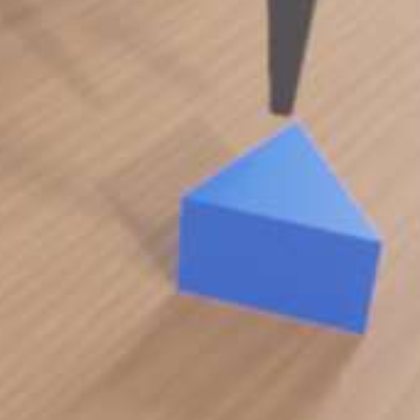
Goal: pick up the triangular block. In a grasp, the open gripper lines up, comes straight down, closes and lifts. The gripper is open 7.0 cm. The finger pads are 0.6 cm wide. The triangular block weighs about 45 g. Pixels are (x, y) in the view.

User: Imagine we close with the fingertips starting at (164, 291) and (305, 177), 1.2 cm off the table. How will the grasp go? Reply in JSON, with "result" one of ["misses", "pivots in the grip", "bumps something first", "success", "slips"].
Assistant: {"result": "success"}
